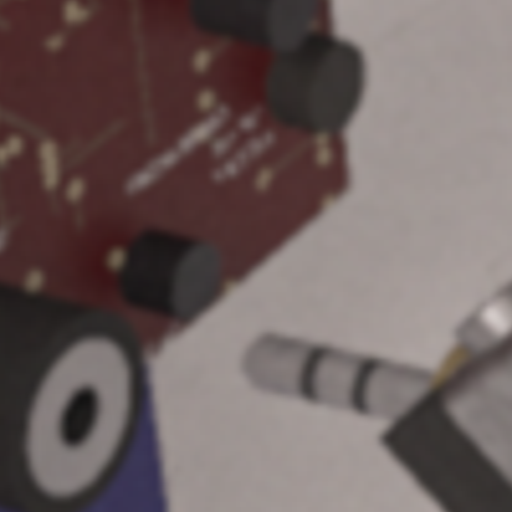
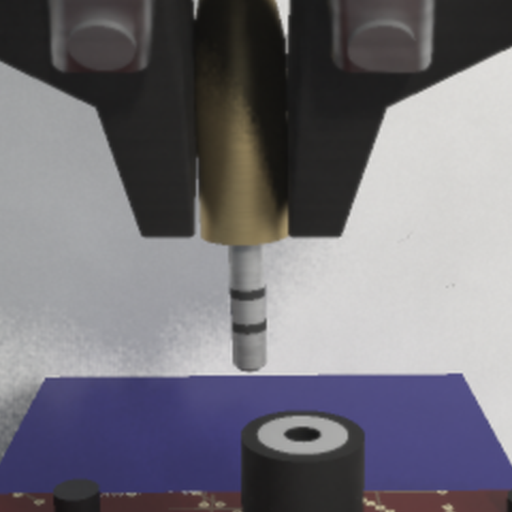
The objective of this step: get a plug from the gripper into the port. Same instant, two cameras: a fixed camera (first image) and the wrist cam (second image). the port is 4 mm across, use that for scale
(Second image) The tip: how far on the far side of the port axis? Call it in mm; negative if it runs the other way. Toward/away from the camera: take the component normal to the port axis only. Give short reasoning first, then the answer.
The second image: tip at [250, 367], port at [302, 434]
The first image: tip at [254, 358], port at [79, 416]
Let g be the gap along the axis, d the offset away from the second image's camera, and s the offset to the right in the second image
s ≈ -5.4 mm
In the second image it looks 6.7 mm out along the axis: 0.91 g + 0.41 d + 0.01 s = 6.7
In the first image it looks -6.2 mm across the axis (down is positive): 0.76 d + 0.65 s = -6.2
Solving: g = 9.0 mm, d = -3.5 mm
So: -3.5
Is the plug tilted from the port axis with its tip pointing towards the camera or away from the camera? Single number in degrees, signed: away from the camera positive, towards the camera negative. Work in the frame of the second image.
1
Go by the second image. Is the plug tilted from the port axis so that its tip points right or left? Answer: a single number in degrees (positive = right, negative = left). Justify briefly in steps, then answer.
Tip at [250, 367]
30 mm back along its center line: [239, 68]
If it were straight, that would be at [246, 67]
The difference has a component of 7.4 px left
At about 10.64 px/mm, that's 7.4 / 10.64 = 0.7 mm
Its rear end leans asin(0.7 / 30) = 1° that way, so its tip points right
So: 1
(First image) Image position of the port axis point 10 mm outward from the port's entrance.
[222, 456]
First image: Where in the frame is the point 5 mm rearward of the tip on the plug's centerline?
[327, 375]
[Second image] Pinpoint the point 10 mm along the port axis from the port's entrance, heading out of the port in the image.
[302, 346]
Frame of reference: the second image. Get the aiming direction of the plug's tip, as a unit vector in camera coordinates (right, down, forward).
[0.04, 0.96, 0.28]
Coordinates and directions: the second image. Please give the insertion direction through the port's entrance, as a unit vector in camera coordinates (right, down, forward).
[0.01, 0.97, 0.25]
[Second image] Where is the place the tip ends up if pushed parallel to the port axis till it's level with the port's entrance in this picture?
[251, 448]
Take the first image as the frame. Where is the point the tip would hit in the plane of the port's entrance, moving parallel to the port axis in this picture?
[127, 324]
